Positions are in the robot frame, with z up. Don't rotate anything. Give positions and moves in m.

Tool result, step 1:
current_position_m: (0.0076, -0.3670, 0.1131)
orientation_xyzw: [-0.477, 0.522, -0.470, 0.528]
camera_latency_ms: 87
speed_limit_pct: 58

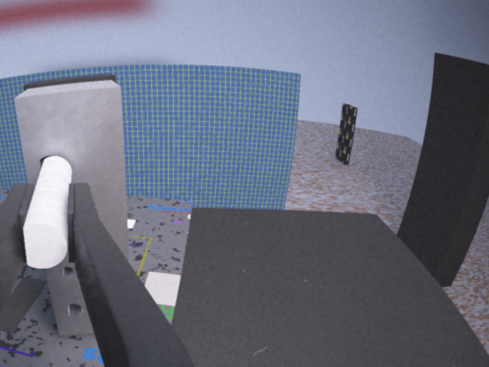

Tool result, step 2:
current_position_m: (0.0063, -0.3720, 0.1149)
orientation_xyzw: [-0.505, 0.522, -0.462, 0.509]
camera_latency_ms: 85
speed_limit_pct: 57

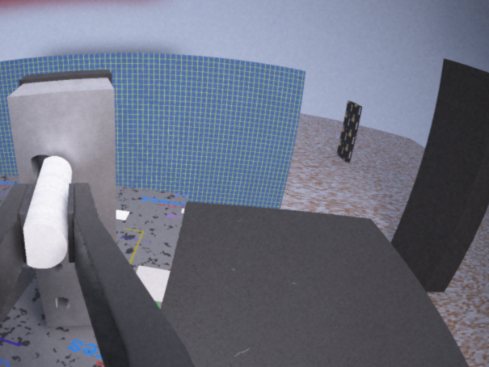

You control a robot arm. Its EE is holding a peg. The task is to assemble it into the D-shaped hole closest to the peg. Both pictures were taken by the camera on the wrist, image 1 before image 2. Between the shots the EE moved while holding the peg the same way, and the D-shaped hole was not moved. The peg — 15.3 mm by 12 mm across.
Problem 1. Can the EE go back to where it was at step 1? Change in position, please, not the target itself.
(0.0013, 0.0050, -0.0018)
